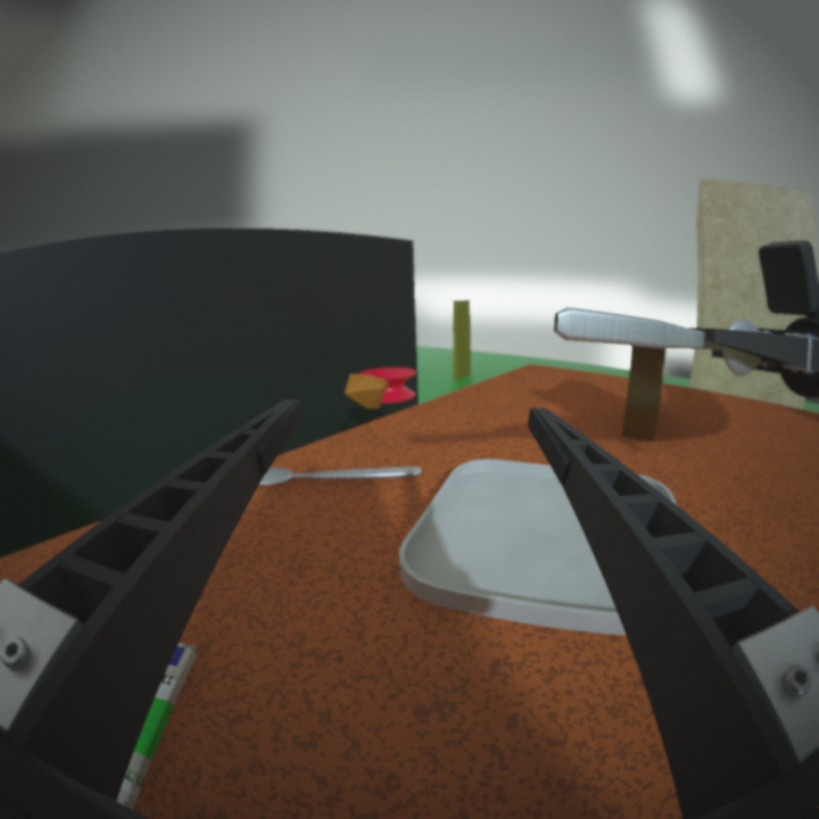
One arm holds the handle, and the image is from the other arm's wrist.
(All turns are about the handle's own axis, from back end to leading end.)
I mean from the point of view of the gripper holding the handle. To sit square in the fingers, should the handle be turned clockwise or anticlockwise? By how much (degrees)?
Clockwise, 4 degrees
